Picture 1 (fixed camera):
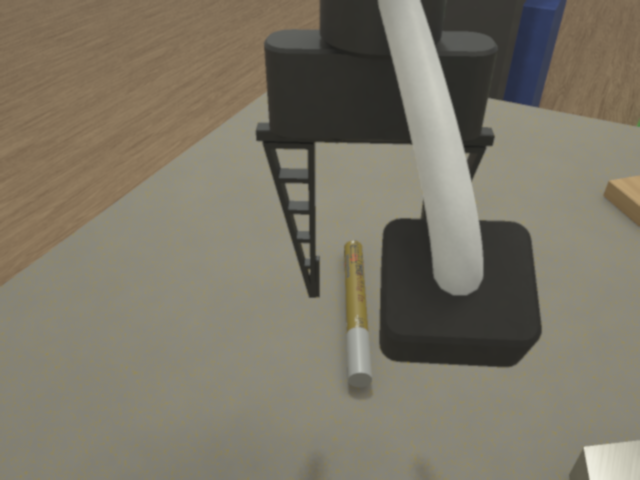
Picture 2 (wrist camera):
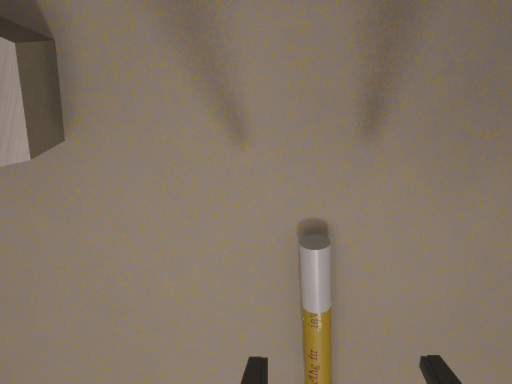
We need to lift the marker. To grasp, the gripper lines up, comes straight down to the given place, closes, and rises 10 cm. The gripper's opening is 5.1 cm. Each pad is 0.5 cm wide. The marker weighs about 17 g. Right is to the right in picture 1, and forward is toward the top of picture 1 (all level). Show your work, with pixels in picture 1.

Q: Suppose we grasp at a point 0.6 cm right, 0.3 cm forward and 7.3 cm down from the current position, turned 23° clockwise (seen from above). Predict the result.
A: Open fingertips: (332, 357) and (402, 384)
Their height above the table: 1.2 cm
Way in: clear.
The fingers overlap it by 0.4 cm from their tips.
They meet a corner or a slope.
That's too steep for friction to hold.
Answer: It slips out of the fingers as they lift.
